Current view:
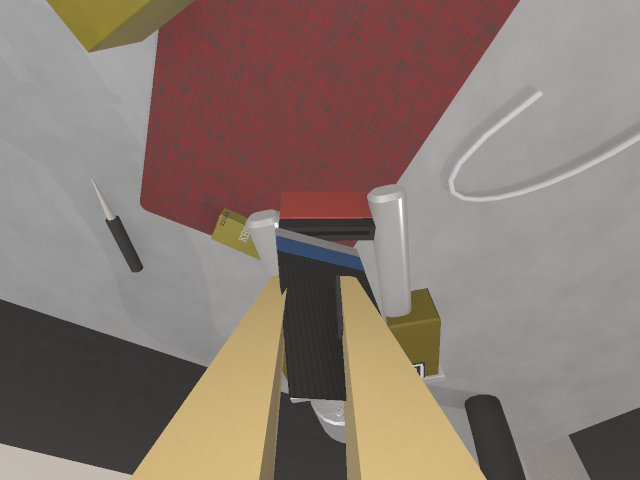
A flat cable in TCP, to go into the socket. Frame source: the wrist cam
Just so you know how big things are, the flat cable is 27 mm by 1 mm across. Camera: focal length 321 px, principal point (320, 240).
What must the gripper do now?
Tilt the flat cable's tail end 6.0° left, pivoting on its tip. Roll it 23.2° counterclockwise, as seen from its tail end. Move the flat cable 3.2 mm right and 3.7 mm to the far side. Then slide it straight in.

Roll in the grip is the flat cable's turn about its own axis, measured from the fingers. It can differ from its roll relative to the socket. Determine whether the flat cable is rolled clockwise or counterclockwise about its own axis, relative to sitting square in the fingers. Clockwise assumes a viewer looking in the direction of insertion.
clockwise

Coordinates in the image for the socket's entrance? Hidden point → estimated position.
(327, 234)

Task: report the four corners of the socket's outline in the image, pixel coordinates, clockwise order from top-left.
(284, 232), (369, 231), (368, 235), (285, 236)

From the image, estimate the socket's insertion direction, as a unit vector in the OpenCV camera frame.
[-0.05, -0.61, 0.79]

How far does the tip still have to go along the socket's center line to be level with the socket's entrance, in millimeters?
7.3 mm

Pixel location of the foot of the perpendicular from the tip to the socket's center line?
(328, 248)

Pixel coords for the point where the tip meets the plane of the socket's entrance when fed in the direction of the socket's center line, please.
(316, 225)

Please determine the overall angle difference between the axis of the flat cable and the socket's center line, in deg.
6.2
